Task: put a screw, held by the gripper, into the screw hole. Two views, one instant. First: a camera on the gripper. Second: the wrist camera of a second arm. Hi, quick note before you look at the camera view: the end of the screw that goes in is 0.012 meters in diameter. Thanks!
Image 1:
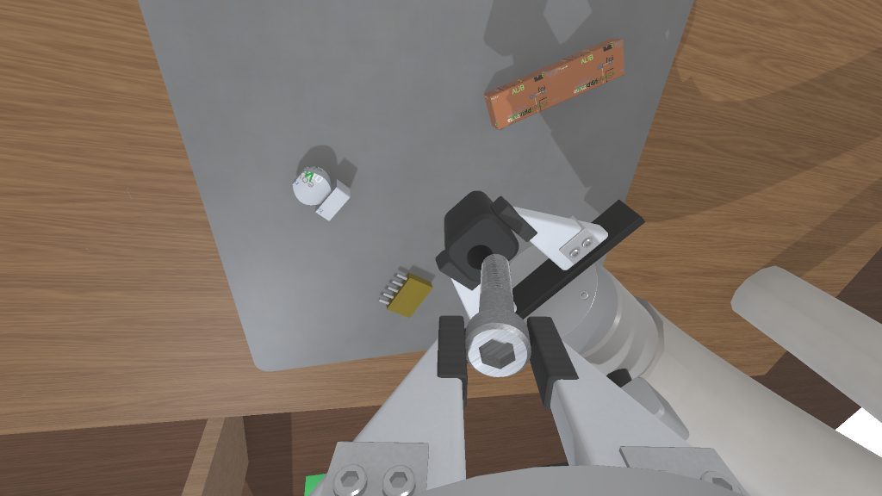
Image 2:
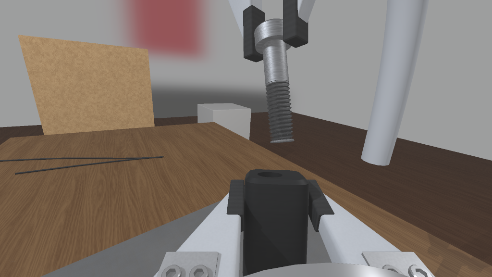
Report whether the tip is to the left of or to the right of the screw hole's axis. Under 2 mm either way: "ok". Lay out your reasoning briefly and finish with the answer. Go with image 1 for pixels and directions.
Tip at (495,266), screw hole at (480,257)
Gap along the axis ≈ 16.3 mm
Pushed straight in, it lands at (490,251)
Its miss has a component of 11.7 px to the right
Scale that way ≈ 2.16 px/mm
Offset = 11.7 / 2.16 = 5.4 mm
=> right

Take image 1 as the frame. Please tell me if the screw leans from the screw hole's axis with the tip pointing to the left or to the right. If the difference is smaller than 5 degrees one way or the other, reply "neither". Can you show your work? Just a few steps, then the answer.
Tip at (495,266)
50 mm back along its center line: (496,338)
If it were straight, that would be at (520,338)
The difference has a component of 22.5 px to the left
At about 3.44 px/mm, that's 22.5 / 3.44 = 6.5 mm
Its rear end leans asin(6.5 / 50) = 7° that way, so its tip points to the right
=> right
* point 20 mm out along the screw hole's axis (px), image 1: (485,276)
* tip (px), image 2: (282,142)
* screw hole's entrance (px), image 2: (269,174)
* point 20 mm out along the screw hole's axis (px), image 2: (270,134)
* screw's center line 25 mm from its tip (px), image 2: (277,91)
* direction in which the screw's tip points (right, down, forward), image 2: [0.08, 1.00, -0.06]
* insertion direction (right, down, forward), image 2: [-0.02, 1.00, 0.04]
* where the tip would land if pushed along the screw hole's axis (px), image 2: (281,175)

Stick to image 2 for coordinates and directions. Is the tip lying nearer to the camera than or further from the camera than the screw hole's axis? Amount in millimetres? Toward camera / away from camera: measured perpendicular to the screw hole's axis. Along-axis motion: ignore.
nearer, 0.5 mm

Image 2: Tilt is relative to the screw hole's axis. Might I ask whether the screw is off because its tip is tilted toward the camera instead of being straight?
Yes

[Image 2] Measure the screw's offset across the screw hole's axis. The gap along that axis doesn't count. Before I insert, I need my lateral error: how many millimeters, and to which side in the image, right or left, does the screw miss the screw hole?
5.6 mm, right

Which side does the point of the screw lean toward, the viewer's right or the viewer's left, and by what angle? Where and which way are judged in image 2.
The viewer's right, 6°

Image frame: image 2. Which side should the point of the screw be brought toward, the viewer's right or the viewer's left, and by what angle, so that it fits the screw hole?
The viewer's left, 6°
